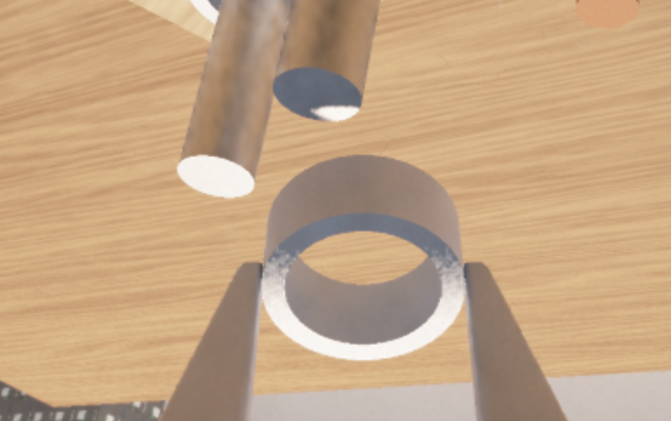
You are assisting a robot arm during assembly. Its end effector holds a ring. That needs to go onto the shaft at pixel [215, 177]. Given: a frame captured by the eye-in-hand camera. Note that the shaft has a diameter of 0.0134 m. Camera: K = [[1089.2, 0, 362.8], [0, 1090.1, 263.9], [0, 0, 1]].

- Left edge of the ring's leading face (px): (268, 215)
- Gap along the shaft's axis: 0.012 m
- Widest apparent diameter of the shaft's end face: 78 px
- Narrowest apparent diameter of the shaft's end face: 38 px
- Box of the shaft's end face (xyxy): [177, 156, 254, 197]

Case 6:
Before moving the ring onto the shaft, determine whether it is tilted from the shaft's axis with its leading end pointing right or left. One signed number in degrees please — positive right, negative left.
-5

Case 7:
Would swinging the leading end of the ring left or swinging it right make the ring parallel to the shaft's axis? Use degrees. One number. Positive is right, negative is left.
5

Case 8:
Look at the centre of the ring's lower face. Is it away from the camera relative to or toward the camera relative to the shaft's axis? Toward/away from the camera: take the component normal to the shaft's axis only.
Toward
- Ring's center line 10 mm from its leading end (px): (363, 274)
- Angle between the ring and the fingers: 0°
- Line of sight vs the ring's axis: 41°
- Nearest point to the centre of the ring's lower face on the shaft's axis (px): (200, 239)

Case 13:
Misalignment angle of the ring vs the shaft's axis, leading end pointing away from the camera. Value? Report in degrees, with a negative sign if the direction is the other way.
22

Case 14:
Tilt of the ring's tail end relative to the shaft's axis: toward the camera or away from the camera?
Toward
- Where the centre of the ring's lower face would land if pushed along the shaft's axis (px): (374, 164)
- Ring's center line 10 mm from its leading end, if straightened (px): (353, 287)
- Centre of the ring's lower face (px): (363, 230)
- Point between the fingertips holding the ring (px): (363, 271)
